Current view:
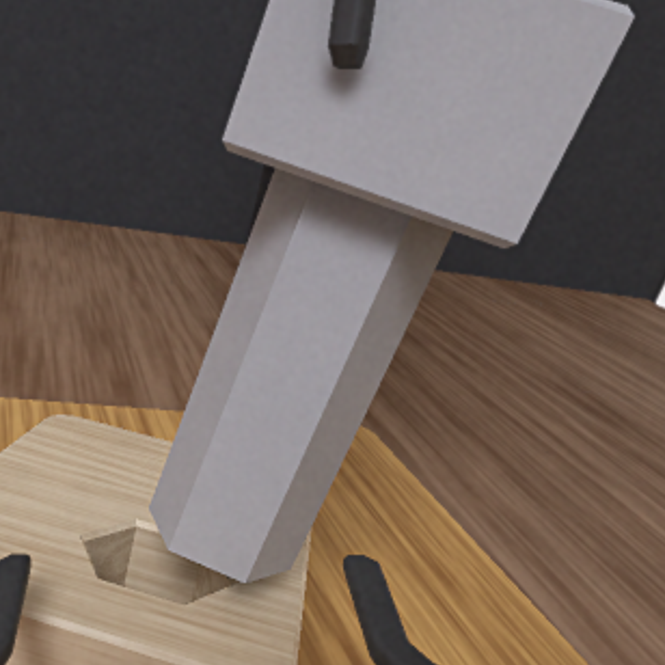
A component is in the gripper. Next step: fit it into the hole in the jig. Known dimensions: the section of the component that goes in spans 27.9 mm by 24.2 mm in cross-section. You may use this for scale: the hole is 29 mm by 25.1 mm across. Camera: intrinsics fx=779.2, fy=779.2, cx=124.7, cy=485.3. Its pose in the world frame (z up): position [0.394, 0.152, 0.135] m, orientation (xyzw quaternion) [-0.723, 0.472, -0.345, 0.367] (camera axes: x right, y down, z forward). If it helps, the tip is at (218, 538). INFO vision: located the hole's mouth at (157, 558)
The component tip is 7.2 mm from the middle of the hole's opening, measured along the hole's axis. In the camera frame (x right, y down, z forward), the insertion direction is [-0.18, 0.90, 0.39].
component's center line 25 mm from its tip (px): (271, 415)
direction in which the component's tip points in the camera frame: [-0.30, 0.86, 0.41]
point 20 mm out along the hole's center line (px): (180, 460)
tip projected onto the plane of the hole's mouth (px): (209, 572)

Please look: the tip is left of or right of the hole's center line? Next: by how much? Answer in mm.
10 mm right

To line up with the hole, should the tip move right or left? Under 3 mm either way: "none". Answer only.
left

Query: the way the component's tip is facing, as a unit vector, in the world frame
[-0.12, 0.12, -0.99]

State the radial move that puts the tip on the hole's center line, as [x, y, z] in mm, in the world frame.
[-0.9, 9.9, 0.1]

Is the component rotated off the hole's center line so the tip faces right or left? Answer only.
left

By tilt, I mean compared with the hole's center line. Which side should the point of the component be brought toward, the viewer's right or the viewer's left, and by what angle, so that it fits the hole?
The viewer's right, 7°

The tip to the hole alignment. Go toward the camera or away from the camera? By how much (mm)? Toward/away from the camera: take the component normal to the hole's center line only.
0 mm

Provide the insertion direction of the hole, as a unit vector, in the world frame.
[-0.11, 0.00, -0.99]

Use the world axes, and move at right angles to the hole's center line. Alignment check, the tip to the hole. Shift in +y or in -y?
+y

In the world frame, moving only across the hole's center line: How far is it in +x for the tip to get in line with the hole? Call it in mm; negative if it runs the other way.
-1

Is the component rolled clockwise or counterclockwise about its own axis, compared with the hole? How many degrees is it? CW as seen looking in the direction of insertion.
1 degree clockwise
